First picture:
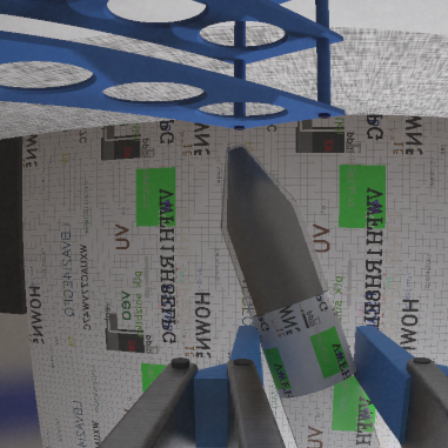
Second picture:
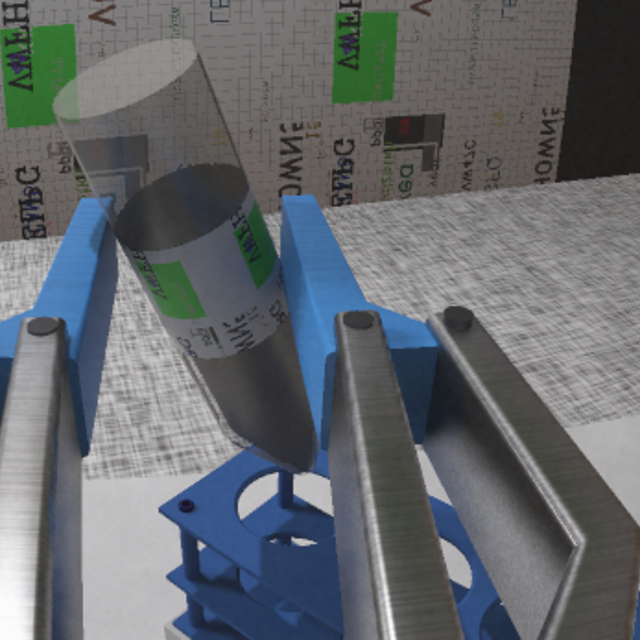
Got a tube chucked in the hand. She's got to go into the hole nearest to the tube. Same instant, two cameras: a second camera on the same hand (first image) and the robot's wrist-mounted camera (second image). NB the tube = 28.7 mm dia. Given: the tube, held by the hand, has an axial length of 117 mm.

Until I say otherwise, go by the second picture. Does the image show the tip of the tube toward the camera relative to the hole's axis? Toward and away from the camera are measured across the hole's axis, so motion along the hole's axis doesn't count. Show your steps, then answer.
The second picture: tip at (303, 464), hole at (294, 503)
The first picture: tip at (235, 148), hole at (241, 112)
Let g be the gap along the axis, d the offset away from the second picture's camera, and s the offset to the right in the second picture
s ≈ 2.1 mm
In the second picture it looks 10.6 mm out along the axis: 0.72 g + 0.69 d = 10.6
In the first picture it looks 13.1 mm out along the axis: 0.98 g + 0.2 d - 0.03 s = 13.1
Solving: g = 13.1 mm, d = 1.7 mm
Answer: no
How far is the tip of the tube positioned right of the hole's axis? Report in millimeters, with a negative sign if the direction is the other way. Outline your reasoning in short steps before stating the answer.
Tip at (303, 464), hole at (294, 503)
Gap along the axis ≈ 13.0 mm
Pushed straight in, it lands at (301, 499)
Its miss has a component of 7.5 px right
Scale that way ≈ 3.63 px/mm
Offset = 7.5 / 3.63 = 2.1 mm
Answer: 2.1
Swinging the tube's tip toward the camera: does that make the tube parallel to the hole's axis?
yes
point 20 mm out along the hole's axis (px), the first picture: (241, 167)
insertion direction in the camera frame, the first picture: [0.00, -0.99, -0.15]
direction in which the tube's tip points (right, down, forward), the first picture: [-0.33, -0.94, 0.02]
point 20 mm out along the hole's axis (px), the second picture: (296, 448)
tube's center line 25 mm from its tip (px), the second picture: (275, 406)
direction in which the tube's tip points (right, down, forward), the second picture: [0.29, 0.79, 0.54]
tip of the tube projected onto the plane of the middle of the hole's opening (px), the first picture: (235, 113)
